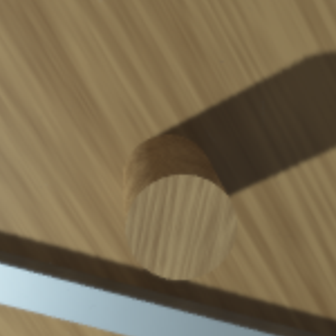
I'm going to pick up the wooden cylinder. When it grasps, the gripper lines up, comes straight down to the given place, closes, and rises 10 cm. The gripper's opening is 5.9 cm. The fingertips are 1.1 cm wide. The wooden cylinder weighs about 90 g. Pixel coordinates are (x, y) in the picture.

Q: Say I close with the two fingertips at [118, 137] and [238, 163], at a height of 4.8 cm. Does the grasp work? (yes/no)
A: no
